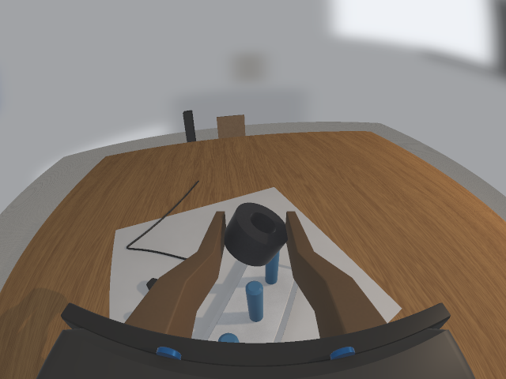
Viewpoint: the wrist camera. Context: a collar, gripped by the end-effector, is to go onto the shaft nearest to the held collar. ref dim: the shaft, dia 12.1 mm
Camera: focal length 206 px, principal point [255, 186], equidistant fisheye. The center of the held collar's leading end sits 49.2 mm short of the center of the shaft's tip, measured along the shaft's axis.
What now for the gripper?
Tilt the collar's top 28° left, pivoting on its bottom. Shift the collar 1.3 mm right and 5.6 mm away from the camera. Then slide it straight on.
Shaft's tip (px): [254, 286]
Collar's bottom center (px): [248, 244]
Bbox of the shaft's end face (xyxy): [248, 281, 260, 291]
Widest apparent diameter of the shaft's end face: 12 px
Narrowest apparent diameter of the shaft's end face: 10 px
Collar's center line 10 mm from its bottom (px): [257, 230]
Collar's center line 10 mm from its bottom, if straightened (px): [247, 229]
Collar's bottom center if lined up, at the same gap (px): [250, 236]
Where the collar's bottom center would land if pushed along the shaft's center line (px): [252, 293]
